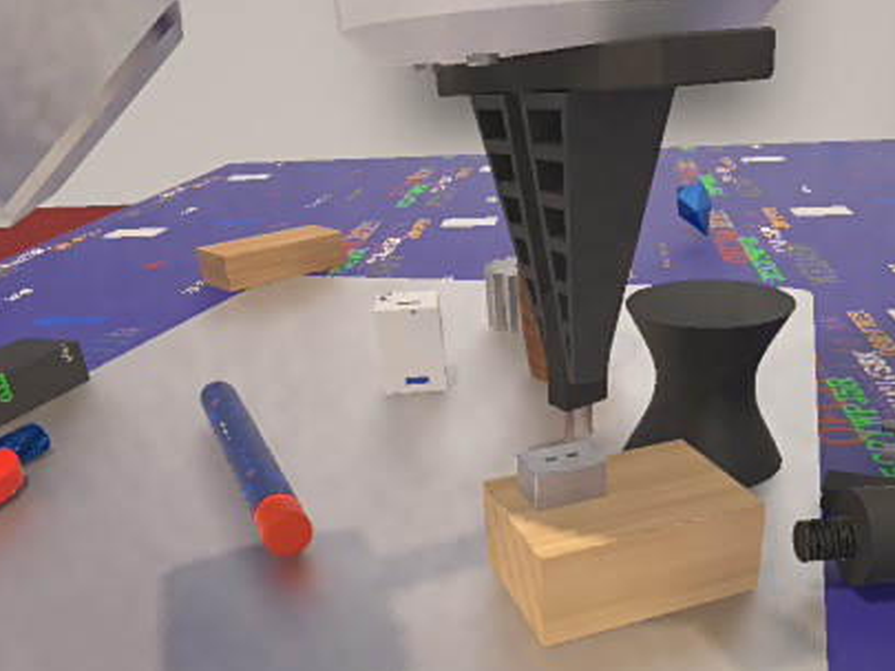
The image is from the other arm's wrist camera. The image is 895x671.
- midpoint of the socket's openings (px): (561, 456)
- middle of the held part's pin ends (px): (578, 436)
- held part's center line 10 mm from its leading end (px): (577, 393)
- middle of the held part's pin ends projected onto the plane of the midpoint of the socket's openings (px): (579, 451)
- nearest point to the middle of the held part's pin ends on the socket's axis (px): (560, 441)
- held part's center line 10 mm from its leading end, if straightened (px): (577, 392)

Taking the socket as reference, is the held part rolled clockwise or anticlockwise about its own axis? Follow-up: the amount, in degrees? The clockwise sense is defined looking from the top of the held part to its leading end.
Hard to tell from this view: probably between 13° clockwise and 22° anticlockwise. I'd look again from closer, or from another side.

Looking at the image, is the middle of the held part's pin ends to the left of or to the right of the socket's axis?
right

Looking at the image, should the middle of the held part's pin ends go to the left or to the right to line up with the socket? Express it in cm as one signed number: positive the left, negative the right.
0.4

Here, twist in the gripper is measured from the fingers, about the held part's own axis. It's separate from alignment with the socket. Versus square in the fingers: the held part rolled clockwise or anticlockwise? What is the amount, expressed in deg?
Unclear from this view: probably between 6° anticlockwise and 41° anticlockwise. A closer look or another angle would help.

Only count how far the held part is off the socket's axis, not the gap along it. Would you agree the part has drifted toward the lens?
No

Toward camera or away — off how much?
2 mm away from the camera.

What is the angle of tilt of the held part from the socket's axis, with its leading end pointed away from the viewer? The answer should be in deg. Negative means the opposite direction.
1
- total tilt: 1°
